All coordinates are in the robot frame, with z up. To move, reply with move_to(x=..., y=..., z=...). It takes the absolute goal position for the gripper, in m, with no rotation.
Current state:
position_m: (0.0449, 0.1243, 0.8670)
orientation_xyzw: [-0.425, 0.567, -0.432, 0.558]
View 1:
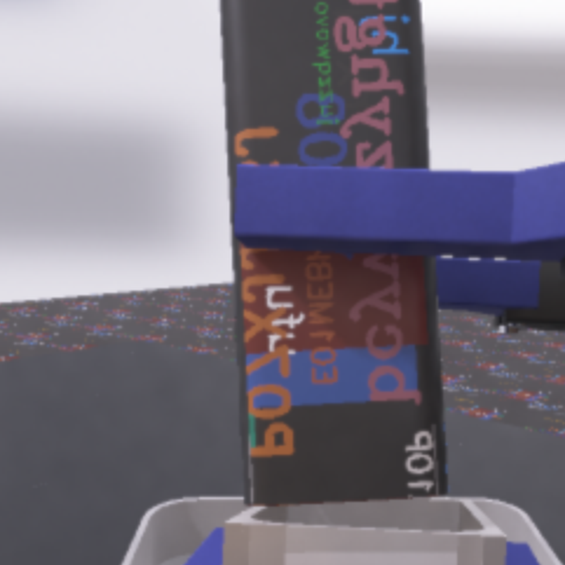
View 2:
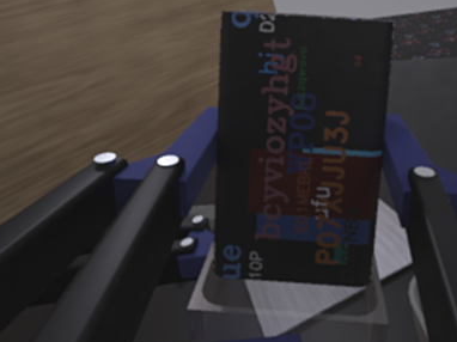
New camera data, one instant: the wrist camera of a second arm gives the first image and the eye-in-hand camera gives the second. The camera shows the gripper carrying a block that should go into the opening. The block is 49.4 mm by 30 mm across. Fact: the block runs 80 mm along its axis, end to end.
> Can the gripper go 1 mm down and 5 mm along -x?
move_to(x=0.0399, y=0.1243, z=0.8660)
